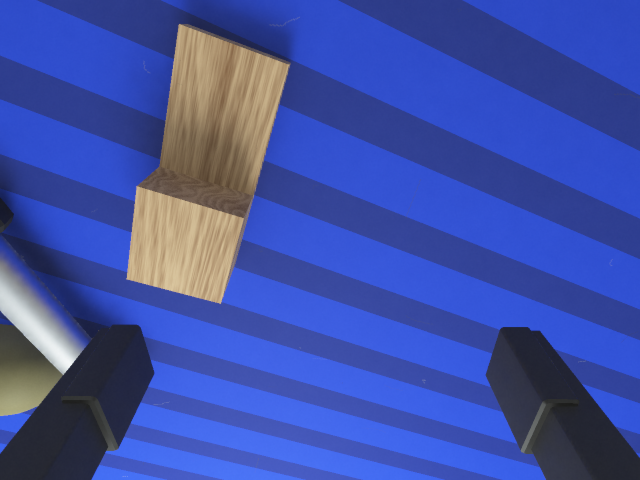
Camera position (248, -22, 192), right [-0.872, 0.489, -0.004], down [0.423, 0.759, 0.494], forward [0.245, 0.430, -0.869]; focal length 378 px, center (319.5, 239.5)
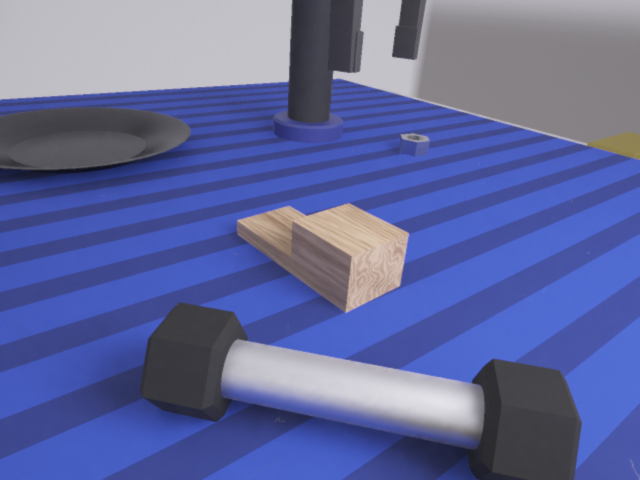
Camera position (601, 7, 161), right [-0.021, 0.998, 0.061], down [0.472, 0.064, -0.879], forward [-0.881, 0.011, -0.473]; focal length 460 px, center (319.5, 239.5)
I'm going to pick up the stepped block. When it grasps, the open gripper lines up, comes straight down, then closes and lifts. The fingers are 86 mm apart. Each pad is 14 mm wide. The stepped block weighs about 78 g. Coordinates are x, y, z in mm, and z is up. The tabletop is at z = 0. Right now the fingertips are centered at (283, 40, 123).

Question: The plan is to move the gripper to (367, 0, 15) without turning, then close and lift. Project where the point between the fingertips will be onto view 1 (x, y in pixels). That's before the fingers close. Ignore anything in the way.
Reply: (138, 199)

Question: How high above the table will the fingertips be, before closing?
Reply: 15 mm

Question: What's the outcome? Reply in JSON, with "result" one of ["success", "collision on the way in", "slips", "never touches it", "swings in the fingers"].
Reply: {"result": "collision on the way in"}
